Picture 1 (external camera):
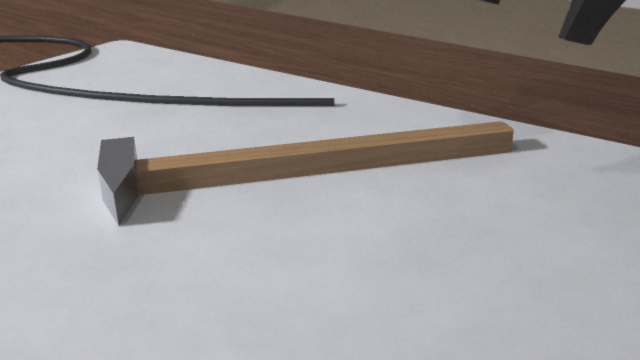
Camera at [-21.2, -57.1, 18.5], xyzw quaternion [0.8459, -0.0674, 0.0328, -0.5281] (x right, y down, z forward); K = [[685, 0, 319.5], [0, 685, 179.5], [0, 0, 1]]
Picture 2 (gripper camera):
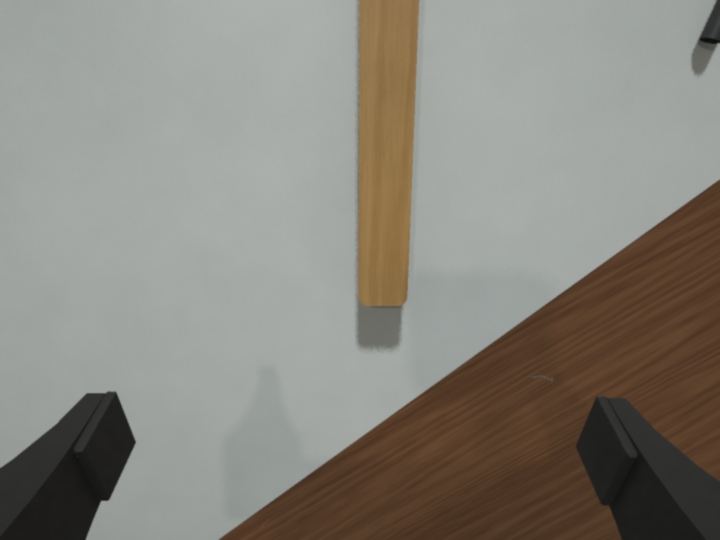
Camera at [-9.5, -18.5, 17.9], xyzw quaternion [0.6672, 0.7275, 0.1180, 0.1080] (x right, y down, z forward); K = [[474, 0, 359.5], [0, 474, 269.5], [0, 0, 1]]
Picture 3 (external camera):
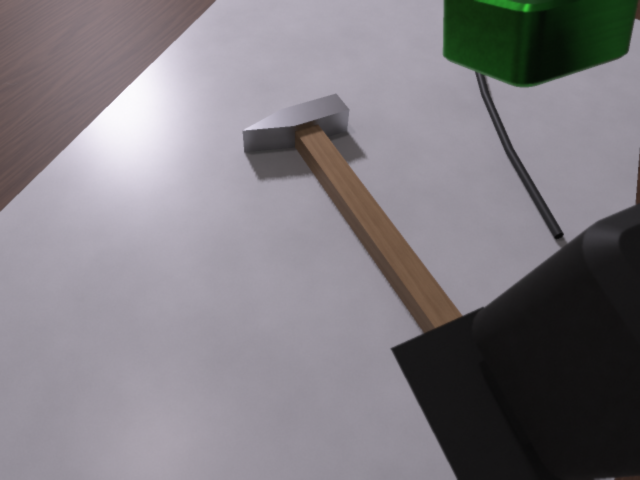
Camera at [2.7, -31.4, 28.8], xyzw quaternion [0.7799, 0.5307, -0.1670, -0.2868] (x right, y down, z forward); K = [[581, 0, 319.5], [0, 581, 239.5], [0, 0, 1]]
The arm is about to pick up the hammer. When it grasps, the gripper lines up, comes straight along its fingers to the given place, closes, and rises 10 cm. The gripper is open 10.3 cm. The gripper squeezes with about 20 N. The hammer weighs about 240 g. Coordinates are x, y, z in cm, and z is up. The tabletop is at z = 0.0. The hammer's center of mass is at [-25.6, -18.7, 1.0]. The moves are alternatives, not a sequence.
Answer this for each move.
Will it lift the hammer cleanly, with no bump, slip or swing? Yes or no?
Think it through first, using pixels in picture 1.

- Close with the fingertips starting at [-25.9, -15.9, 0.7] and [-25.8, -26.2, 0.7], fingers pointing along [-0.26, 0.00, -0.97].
Open fingertips: [155, 156] and [144, 238]
Their height above the table: 0.7 cm
Way in: clear.
The fingers overlap it by 1.1 cm from their tips.
Width at the pads: 1.8 cm
Once gripped, the pads press on it head-on.
Weight: about 240 g
Center of mass: [156, 170]
The pads can hold that.
Answer: Yes

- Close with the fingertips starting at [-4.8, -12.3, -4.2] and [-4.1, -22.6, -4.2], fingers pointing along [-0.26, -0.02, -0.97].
Open fingertips: [449, 176] and [513, 245]
Their height above the table: -4.2 cm
Way in: a finger hits the table at [478, 121].
Answer: No

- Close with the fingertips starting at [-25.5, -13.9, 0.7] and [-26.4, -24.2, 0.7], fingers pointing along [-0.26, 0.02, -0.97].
Open fingertips: [163, 144] and [136, 220]
Their height above the table: 0.7 cm
Way in: clear.
The fingers overlap it by 1.1 cm from their tips.
Width at the pads: 2.0 cm
Once gripped, the pads press on it head-on.
Weight: about 240 g
Center of mass: [156, 170]
The pads can hold that.
Answer: Yes

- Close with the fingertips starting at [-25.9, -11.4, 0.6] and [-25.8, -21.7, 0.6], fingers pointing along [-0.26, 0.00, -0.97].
Open fingertips: [159, 131] and [150, 198]
Their height above the table: 0.6 cm
Way in: clear.
The fingers overlap it by 1.1 cm from their tips.
Width at the pads: 1.7 cm
Once gripped, the pads press on it head-on.
Weight: about 240 g
Center of mass: [156, 170]
The pads can hold that.
Answer: Yes

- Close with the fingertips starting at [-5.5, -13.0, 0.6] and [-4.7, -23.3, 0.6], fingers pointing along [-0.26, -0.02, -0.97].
Open fingertips: [448, 120] and [516, 181]
Their height above the table: 0.6 cm
Way in: clear.
The fingers overlap it by 1.2 cm from their tips.
Width at the pads: 1.8 cm
Once gripped, the pads press on it head-on.
Weight: about 240 g
Center of mass: [156, 170]
That's more twist than the pads can resist.
Answer: No
